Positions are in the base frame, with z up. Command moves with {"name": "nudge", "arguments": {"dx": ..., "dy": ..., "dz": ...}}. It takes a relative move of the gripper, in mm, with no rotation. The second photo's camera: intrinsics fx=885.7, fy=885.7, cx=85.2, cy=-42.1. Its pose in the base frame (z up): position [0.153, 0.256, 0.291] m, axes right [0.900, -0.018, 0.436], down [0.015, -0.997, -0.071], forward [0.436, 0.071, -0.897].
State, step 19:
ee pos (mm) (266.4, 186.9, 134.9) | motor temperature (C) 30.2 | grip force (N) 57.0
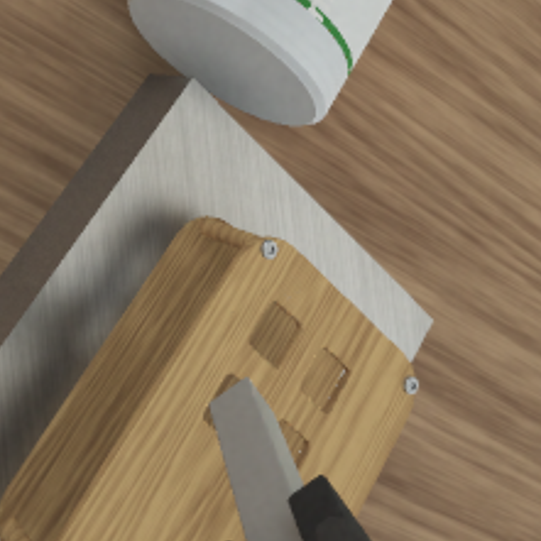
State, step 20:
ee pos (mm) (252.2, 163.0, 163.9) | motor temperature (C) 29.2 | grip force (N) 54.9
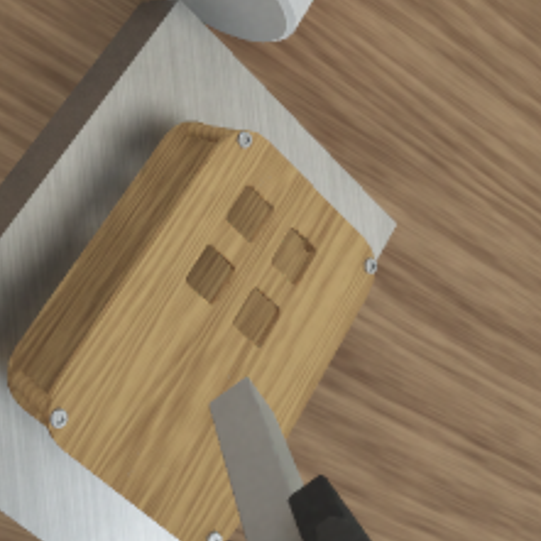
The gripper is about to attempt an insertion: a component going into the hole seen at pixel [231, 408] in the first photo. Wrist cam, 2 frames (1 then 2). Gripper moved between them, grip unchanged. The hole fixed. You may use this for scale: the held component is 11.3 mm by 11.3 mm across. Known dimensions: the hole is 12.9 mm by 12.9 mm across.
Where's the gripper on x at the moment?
252.2
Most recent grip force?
54.9 N
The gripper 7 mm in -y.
{"name": "nudge", "arguments": {"dx": 0.0, "dy": -7.0, "dz": 0.0}}
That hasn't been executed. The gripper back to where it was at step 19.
{"name": "nudge", "arguments": {"dx": 14.2, "dy": 23.9, "dz": -29.0}}
